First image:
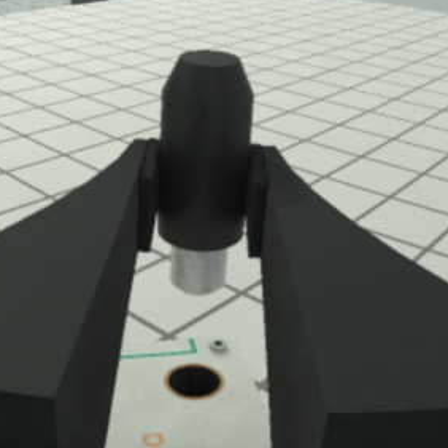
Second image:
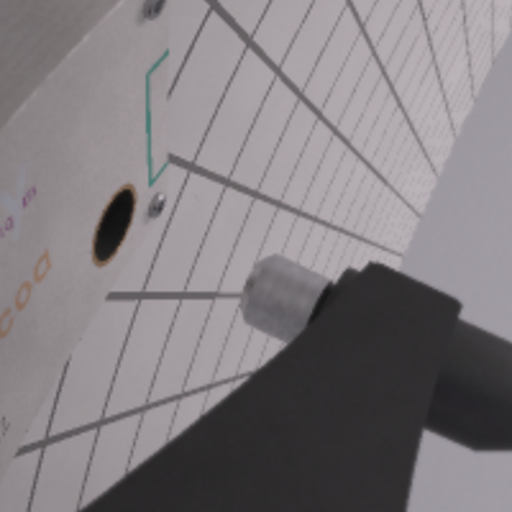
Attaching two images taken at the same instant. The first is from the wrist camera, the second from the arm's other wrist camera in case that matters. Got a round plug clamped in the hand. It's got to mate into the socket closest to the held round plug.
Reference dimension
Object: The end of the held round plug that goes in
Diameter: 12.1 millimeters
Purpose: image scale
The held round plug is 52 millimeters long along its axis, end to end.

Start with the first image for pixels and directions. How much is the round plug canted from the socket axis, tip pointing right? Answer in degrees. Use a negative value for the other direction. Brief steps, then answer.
Tip at (197, 285)
50 mm back along its center line: (209, 65)
If it were straight, that would be at (204, 63)
The difference has a component of 4.9 px right
At about 5.12 px/mm, that's 4.9 / 5.12 = 1.0 mm
Its rear end leans asin(1.0 / 50) = 1° that way, so its tip points left
Answer: -1
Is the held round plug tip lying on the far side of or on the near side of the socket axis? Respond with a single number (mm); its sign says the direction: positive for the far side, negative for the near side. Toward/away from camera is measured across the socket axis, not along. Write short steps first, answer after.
The first image: tip at (197, 285), socket at (194, 381)
The second image: tip at (252, 284), socket at (114, 225)
Let g be the gap along the axis, d the offset away from the first image's camera, and s the offset to the right in the first image
s ≈ 0.1 mm
In the first image it looks 21.2 mm out along the axis: 0.78 g + 0.63 d = 21.2
In the second image it looks -0.6 mm across the axis (down is positive): -0.73 d + 0.69 s = -0.6
Solving: g = 26.4 mm, d = 0.9 mm
Answer: 0.9
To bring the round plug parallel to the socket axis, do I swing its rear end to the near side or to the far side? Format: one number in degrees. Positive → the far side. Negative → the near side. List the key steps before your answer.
If it were straight, the round plug would be seen about 58° from end-on
It's seen about 57° from end-on
Its rear end leans 58 - 57 = 1° to the near side, so its tip points to the far side
Answer: 1
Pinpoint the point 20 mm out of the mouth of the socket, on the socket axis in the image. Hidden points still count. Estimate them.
(196, 312)
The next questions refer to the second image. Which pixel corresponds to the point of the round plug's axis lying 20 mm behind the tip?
(360, 335)
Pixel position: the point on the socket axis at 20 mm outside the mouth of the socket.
(214, 271)
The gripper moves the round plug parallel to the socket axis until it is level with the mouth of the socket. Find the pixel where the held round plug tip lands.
(117, 222)
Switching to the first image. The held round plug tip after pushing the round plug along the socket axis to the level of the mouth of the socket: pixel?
(194, 378)
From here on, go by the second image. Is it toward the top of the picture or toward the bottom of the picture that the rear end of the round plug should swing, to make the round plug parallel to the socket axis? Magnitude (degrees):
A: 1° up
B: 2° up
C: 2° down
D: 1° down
B
